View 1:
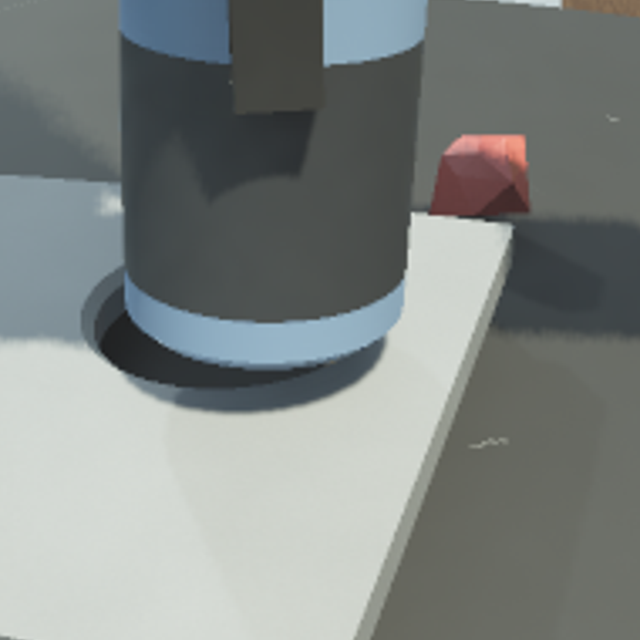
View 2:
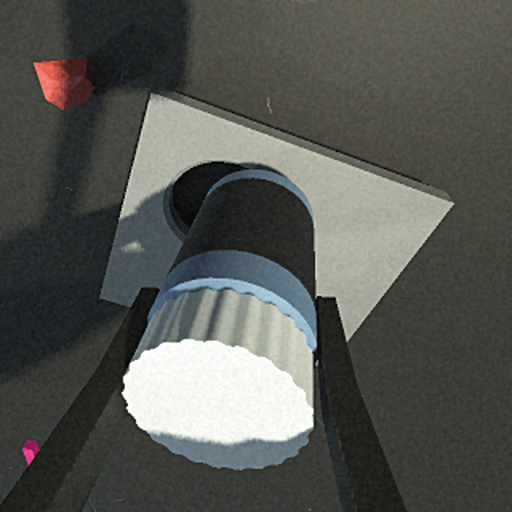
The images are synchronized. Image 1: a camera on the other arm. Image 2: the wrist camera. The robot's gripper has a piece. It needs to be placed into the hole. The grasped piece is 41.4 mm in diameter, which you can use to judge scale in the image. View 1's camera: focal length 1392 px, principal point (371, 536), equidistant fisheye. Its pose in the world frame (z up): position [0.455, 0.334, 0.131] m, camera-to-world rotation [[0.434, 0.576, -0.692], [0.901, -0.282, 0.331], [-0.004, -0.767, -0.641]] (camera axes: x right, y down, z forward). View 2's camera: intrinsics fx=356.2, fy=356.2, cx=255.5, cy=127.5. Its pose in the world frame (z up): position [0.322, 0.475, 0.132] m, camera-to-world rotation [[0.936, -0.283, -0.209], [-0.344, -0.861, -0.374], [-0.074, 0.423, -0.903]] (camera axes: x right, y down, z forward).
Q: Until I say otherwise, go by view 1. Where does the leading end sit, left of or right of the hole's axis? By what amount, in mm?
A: 5.1 mm right

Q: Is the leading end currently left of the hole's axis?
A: No

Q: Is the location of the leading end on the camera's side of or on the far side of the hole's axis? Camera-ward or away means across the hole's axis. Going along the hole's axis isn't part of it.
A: Camera's side

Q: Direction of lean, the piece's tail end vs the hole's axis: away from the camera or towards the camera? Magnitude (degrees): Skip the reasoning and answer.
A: 3 degrees away

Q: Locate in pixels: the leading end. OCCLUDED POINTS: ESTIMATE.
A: (264, 307)

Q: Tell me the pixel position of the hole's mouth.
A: (230, 304)

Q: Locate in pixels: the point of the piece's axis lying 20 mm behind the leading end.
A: (267, 183)

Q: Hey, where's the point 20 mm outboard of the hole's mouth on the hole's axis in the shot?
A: (223, 193)

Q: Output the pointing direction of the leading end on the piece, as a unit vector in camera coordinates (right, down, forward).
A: [-0.06, 0.81, 0.59]

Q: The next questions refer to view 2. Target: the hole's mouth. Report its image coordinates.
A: (222, 212)

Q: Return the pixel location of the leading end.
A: (257, 216)

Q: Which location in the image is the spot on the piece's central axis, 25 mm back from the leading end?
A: (247, 263)

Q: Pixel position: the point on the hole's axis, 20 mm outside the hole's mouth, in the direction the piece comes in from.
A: (213, 248)

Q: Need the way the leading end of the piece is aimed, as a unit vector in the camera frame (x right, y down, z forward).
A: [0.13, -0.36, 0.92]

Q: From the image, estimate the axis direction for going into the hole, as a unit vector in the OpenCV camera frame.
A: [0.07, -0.42, 0.90]

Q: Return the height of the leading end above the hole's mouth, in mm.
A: 7.7

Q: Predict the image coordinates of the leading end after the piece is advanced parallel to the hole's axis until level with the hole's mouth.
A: (259, 203)

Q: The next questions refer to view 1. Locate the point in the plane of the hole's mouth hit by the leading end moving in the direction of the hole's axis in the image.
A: (266, 351)

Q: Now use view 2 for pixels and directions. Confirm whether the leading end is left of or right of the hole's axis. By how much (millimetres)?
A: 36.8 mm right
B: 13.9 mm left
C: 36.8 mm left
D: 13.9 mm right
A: D

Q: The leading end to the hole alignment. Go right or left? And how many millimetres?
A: 13.9 mm left
